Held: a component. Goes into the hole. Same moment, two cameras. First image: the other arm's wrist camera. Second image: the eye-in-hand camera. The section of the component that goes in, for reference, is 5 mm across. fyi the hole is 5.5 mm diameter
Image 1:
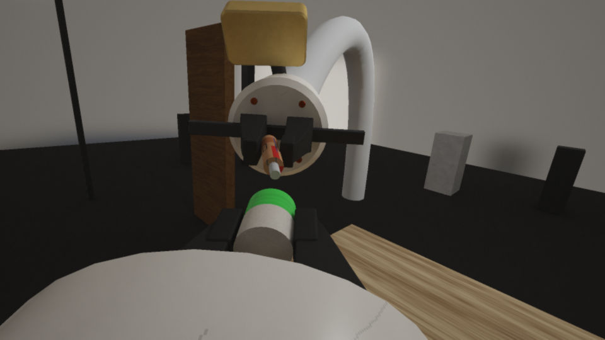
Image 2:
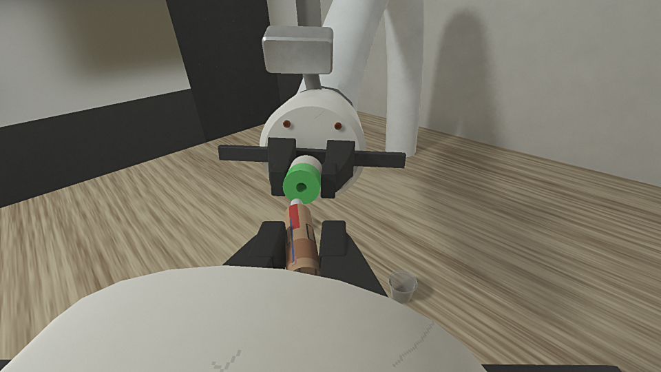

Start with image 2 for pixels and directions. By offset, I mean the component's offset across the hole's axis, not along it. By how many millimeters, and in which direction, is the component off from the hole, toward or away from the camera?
3.6 mm toward the camera
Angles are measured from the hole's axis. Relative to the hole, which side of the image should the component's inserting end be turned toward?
Right
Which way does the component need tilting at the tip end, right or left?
Right
